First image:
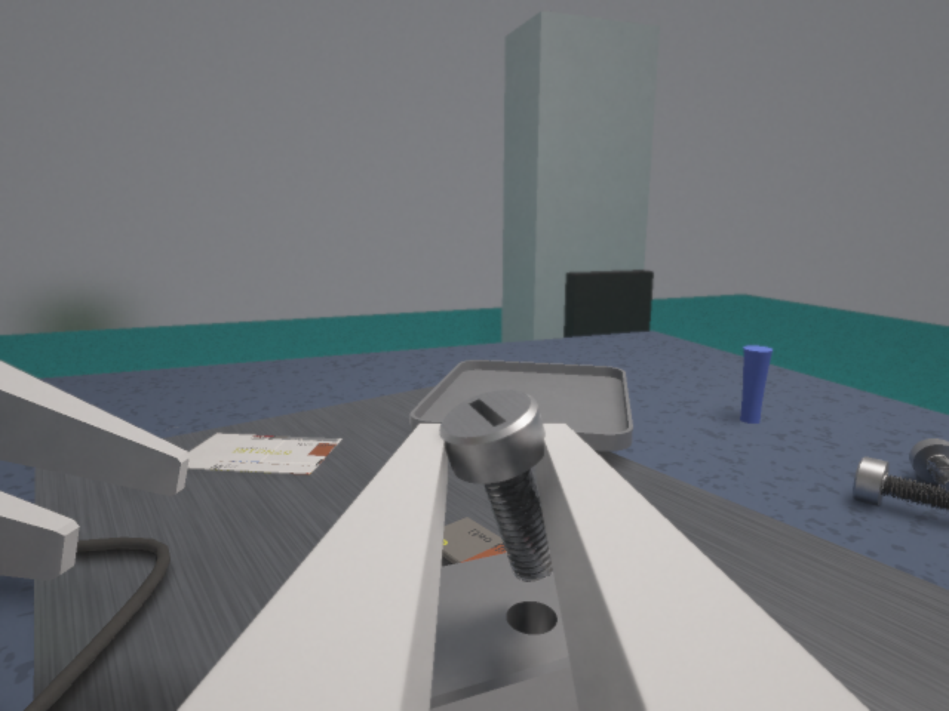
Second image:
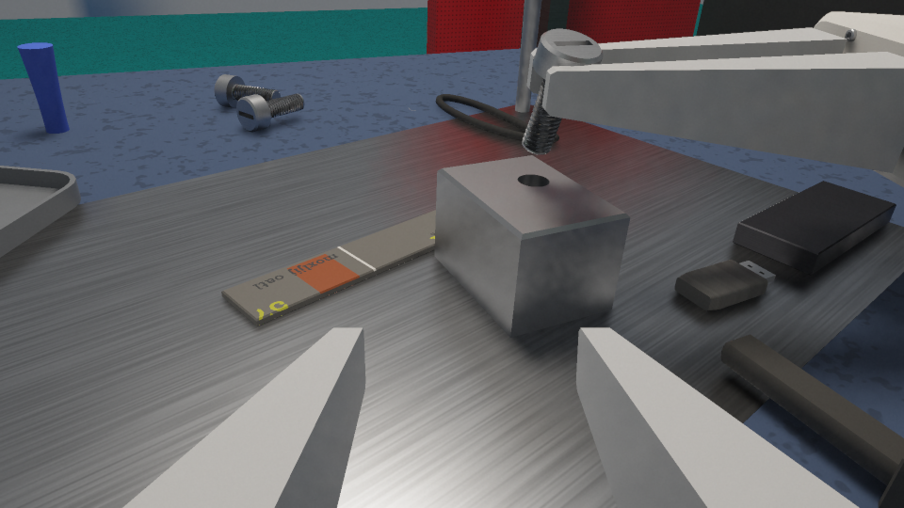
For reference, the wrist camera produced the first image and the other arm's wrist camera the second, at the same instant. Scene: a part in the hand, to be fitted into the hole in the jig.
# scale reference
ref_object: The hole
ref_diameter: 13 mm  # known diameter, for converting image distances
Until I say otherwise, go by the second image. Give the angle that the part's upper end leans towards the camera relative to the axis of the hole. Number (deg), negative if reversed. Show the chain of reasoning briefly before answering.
If it were straight, the part would be seen about 71° from end-on
It's seen about 57° from end-on
Its upper end leans 71 - 57 = 14° nearer to the camera, so its bottom points further from the camera
Answer: +14

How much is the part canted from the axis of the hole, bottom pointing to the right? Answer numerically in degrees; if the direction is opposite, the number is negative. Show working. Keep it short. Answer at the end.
Bottom at (535, 146)
30 mm back along its center line: (559, 79)
If it were straight, that would be at (544, 69)
The difference has a component of 16.4 px to the right
At about 2.73 px/mm, that's 16.4 / 2.73 = 6.0 mm
Its upper end leans asin(6.0 / 30) = 12° that way, so its bottom points to the left
Answer: -12

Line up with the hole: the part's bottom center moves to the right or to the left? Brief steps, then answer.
Bottom at (535, 146), hole at (533, 180)
Gap along the axis ≈ 14.3 mm
Pushed straight in, it lands at (532, 179)
Its miss has a component of 1.6 px to the left
Scale that way ≈ 2.47 px/mm
Offset = 1.6 / 2.47 = 0.6 mm
Answer: right

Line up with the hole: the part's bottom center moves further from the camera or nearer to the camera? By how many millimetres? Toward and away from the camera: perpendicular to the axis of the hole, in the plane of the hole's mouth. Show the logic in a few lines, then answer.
The second image: bottom at (535, 146), hole at (533, 180)
The first image: bottom at (535, 565), hole at (531, 617)
Let g be the gap along the axis, d the offset away from the second image's camera, and s the offset to the right in the second image
s ≈ -0.6 mm
In the second image it looks 13.5 mm out along the axis: 0.93 g + 0.38 d = 13.5
In the first image it looks 0.6 mm across the axis (right is positive): 0.99 d - 0.14 s = 0.6
Solving: g = 14.3 mm, d = 0.5 mm
Answer: 0.5 mm nearer
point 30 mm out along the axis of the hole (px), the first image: (534, 509)
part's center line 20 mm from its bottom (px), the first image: (514, 500)
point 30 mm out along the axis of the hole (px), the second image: (541, 108)
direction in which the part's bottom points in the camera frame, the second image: [-0.20, 0.69, 0.69]
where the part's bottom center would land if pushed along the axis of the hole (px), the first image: (534, 615)

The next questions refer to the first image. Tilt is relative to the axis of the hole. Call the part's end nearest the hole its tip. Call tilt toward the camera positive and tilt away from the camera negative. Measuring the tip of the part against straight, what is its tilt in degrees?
-10°
